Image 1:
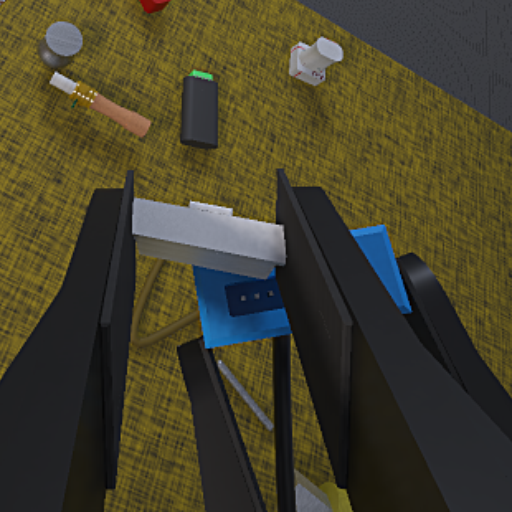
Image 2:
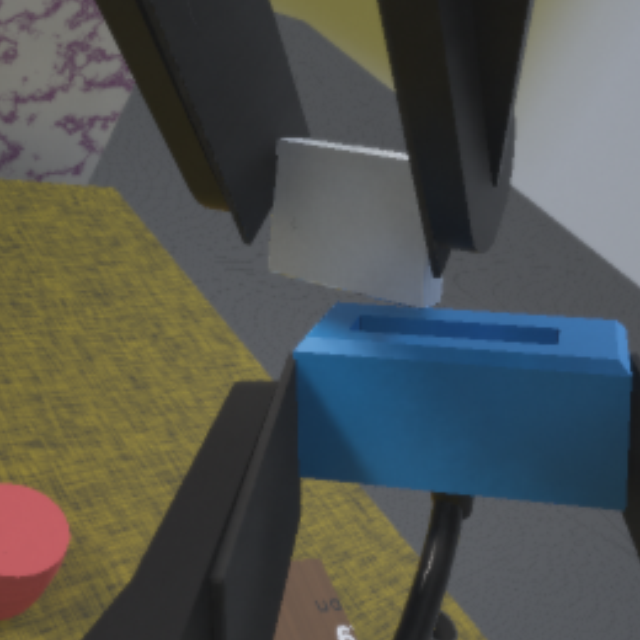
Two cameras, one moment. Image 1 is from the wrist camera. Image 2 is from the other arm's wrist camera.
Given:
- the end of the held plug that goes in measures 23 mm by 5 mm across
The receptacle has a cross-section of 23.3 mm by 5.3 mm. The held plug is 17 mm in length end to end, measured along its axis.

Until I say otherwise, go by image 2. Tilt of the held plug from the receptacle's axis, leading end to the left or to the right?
left

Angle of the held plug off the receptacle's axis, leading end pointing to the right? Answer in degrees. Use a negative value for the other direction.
-6

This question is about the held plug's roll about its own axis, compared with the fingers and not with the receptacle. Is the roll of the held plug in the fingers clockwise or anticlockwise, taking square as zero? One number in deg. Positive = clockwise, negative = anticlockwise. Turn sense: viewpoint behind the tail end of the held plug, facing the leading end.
11

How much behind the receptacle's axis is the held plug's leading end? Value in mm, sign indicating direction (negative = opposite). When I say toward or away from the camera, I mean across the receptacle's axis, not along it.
11.0

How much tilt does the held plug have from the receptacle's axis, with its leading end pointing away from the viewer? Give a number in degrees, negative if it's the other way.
-4

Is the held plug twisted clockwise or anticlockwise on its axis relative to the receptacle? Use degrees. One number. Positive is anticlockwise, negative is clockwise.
-20

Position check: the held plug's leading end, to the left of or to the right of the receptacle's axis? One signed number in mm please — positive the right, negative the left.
-12.2

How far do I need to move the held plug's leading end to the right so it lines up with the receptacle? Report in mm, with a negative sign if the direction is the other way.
12.2
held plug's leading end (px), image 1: (203, 252)
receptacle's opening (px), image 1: (292, 289)
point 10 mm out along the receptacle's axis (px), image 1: (298, 286)
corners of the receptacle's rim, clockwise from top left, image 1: (224, 284), (353, 261), (363, 294), (230, 317)
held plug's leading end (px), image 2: (351, 287)
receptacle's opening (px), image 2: (454, 329)
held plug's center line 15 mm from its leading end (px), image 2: (362, 167)
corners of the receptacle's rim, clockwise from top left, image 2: (359, 314), (559, 328), (558, 345), (348, 330)
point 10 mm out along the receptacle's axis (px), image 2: (455, 243)
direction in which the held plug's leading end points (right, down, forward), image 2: [-0.10, 0.99, 0.08]
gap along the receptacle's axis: 1.5 mm
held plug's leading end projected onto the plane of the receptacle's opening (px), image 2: (351, 298)
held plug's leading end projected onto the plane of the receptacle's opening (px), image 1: (204, 253)
